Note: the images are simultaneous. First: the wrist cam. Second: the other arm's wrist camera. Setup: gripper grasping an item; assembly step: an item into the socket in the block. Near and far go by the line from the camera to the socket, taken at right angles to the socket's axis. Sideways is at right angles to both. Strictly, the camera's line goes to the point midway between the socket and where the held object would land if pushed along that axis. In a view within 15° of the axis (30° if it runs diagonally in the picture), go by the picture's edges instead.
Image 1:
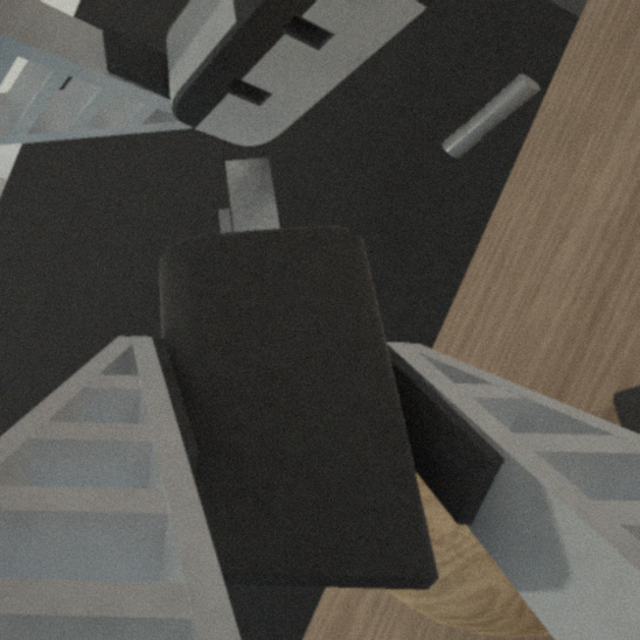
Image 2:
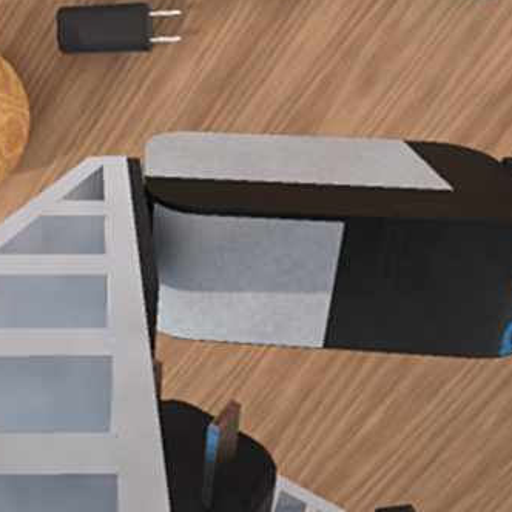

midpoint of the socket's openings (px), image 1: (276, 64)
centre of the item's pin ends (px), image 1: (241, 186)
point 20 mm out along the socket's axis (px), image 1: (293, 164)
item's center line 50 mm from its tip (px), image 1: (281, 503)
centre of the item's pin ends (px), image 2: (184, 390)
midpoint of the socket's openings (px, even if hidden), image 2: (278, 297)
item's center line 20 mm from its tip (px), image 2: (176, 494)
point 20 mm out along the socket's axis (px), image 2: (261, 417)
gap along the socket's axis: 16 mm
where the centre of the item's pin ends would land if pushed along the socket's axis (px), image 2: (192, 291)
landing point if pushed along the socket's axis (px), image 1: (231, 110)
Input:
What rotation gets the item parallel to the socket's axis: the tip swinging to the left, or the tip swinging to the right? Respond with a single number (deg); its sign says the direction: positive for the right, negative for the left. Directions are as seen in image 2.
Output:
0
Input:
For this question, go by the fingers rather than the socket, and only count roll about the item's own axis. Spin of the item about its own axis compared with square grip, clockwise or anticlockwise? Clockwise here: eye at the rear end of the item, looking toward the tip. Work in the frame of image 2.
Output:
anticlockwise
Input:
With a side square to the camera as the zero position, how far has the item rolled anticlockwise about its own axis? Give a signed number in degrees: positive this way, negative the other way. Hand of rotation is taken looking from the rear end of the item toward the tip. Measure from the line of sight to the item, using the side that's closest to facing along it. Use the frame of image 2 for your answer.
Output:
28
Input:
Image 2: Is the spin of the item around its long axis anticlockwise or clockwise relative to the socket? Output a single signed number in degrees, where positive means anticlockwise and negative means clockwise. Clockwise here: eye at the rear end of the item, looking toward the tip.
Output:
35
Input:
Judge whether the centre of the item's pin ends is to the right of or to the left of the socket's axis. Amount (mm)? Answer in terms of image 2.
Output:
left, 11 mm
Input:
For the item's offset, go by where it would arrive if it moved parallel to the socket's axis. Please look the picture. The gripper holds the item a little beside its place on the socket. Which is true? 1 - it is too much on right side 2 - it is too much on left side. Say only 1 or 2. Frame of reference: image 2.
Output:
2
